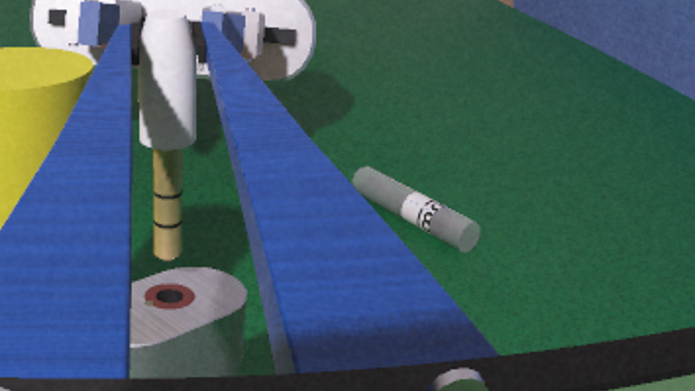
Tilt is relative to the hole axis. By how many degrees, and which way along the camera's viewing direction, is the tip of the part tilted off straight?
4° away from the camera

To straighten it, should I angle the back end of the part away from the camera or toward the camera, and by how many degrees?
Away from the camera, 4 degrees

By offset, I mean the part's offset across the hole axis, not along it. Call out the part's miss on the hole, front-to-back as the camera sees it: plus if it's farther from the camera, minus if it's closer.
+3 mm

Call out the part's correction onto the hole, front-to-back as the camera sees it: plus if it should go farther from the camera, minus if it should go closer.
-3 mm

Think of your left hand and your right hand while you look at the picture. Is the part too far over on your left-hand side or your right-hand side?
It's too far over on the left-hand side.
